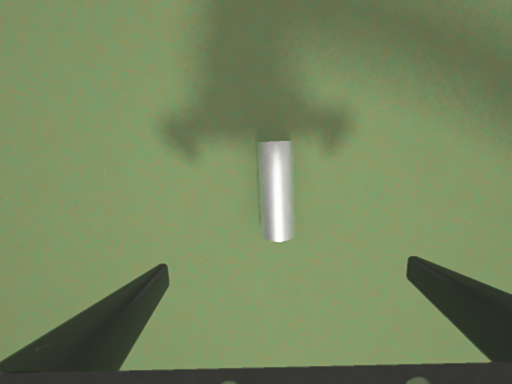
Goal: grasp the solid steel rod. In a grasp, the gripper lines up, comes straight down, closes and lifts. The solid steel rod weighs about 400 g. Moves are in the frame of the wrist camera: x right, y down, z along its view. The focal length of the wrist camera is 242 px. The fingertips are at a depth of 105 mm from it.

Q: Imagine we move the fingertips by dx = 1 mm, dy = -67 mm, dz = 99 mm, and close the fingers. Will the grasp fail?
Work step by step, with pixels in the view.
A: Open fingertips: [212, 155] and [334, 150]
Their height above the table: 8 mm
Way in: clear.
The fingers overlap it by 20 mm from their tips.
Width at the pads: 28 mm
Once gripped, the pads press on it head-on.
Weight: about 400 g
Center of mass: [276, 190], 31 mm horizontally from the middle of where it's gripped
The pads can hold that.
Answer: No

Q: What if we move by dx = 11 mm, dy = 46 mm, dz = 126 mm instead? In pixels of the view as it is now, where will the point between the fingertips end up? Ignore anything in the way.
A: [281, 275]

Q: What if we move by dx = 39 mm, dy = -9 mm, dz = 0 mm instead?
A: [376, 249]

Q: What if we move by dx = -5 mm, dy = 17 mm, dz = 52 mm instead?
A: [268, 271]

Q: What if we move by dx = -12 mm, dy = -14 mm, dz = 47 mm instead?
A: [258, 224]

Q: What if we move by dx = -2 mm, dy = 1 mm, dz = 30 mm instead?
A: [277, 254]

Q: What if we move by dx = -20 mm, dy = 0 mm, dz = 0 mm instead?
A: [239, 270]

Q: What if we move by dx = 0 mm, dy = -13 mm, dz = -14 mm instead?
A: [291, 248]

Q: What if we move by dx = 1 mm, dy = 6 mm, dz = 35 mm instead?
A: [280, 262]
